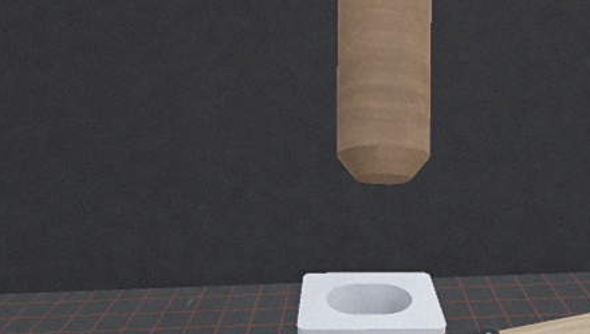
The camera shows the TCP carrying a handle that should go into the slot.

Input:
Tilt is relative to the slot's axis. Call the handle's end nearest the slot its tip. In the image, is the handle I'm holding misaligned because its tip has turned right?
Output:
Yes

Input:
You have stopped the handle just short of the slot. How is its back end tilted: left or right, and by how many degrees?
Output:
Left, 2°

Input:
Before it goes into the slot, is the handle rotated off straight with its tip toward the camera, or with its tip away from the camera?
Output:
It's rotated with its tip toward the camera.

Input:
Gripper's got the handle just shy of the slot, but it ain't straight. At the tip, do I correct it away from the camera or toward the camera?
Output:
Away

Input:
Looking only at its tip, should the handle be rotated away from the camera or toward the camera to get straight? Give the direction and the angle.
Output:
Away from the camera, 30°

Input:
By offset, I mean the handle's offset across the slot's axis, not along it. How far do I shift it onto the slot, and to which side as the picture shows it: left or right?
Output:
2.0 mm to the left
